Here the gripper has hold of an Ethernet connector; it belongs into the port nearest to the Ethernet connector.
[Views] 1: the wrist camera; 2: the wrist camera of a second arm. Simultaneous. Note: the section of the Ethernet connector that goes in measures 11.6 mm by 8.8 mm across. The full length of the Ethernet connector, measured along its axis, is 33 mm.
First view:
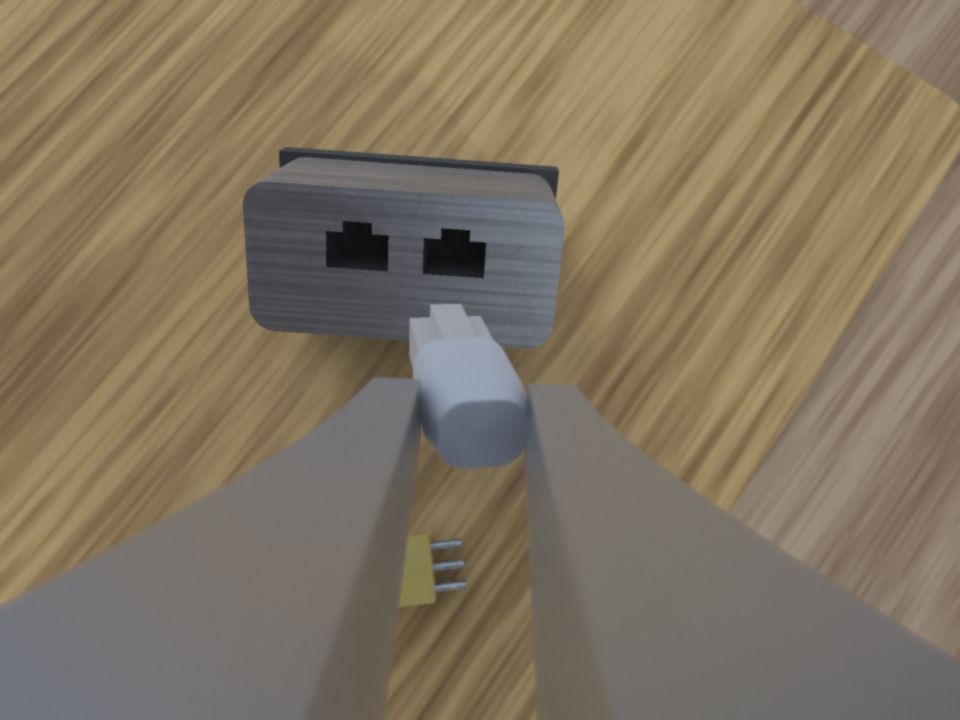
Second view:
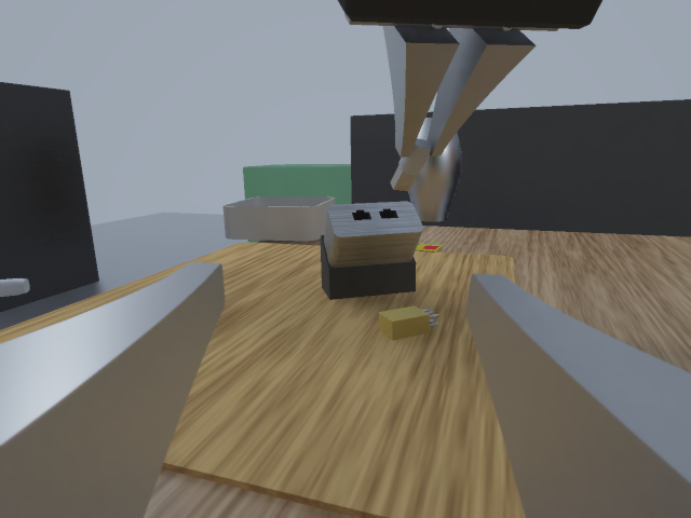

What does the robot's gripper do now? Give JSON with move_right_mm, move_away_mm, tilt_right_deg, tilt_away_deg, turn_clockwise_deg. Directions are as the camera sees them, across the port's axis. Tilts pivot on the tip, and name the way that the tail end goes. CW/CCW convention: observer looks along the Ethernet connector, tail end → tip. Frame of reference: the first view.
{"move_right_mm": -0.4, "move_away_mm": -4.9, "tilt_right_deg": -11, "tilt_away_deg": 2, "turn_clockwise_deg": 2}
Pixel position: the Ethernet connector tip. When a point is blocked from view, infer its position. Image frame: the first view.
[444, 335]
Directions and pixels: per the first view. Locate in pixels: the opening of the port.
[454, 258]
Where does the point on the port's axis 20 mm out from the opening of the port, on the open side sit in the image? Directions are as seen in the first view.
[449, 290]
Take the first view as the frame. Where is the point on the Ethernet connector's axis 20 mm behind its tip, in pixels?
[465, 388]
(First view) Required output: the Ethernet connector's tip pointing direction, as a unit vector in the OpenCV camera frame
[-0.18, -0.41, 0.90]
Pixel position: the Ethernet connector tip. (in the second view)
[399, 187]
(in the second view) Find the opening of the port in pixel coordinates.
[388, 214]
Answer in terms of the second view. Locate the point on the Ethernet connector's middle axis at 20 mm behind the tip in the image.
[412, 161]
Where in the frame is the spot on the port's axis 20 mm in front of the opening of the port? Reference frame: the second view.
[394, 192]
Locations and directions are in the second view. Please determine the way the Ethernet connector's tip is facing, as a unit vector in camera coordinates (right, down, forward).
[-0.31, 0.66, 0.69]
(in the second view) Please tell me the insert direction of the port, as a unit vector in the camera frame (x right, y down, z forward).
[-0.13, 0.65, 0.75]
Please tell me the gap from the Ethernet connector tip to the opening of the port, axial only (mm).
28.7
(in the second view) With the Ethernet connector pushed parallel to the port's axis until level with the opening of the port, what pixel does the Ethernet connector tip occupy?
[390, 219]
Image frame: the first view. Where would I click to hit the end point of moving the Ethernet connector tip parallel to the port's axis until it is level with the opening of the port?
[452, 282]
